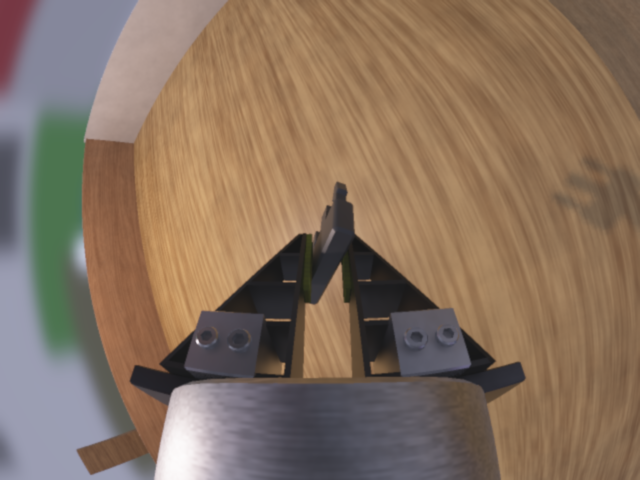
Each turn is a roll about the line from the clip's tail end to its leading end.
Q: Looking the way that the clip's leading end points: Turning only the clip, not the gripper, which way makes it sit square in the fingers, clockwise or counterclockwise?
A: Counterclockwise
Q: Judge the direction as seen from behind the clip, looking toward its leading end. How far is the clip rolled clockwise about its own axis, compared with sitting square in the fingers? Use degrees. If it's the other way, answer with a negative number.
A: +20
